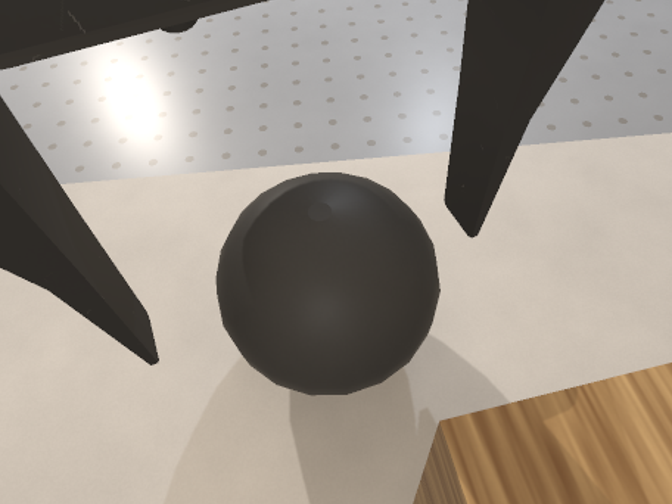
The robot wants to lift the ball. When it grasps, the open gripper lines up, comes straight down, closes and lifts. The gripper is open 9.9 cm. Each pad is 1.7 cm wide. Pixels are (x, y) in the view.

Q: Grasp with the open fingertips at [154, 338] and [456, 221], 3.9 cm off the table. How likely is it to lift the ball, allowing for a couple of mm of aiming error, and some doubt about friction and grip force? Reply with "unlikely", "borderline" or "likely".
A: likely
